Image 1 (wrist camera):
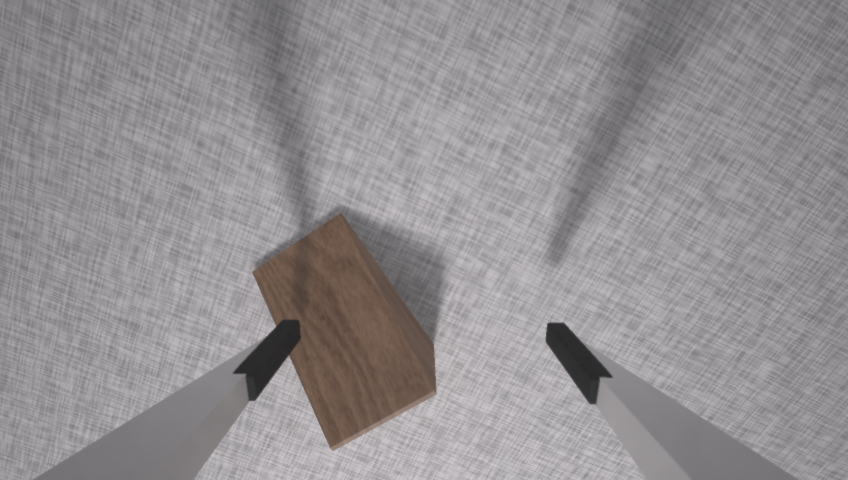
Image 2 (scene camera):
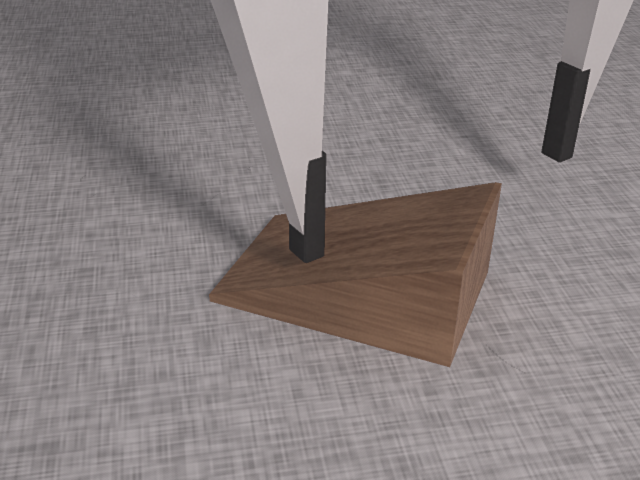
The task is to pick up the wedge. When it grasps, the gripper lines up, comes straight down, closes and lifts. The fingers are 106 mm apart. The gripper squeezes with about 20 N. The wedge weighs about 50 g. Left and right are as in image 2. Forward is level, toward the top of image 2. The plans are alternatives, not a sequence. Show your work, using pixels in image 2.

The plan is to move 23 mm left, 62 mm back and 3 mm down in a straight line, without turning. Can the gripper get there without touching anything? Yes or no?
Path of the gripper's tip: (443, 199) to (387, 323)
Height above the table: 21 mm to 18 mm
Nothing is in the way.
Answer: Yes

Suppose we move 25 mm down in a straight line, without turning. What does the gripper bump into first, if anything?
Path of the gripper's tip: (443, 199) to (436, 259)
Height above the table: 21 mm to -4 mm
After 4 mm, a finger hits the wedge at (322, 267).
Answer: The wedge

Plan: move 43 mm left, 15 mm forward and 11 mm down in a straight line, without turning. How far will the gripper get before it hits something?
Path of the gripper's tip: (443, 199) to (317, 202)
Height above the table: 21 mm to 10 mm
Nothing is in the way.
Answer: All the way
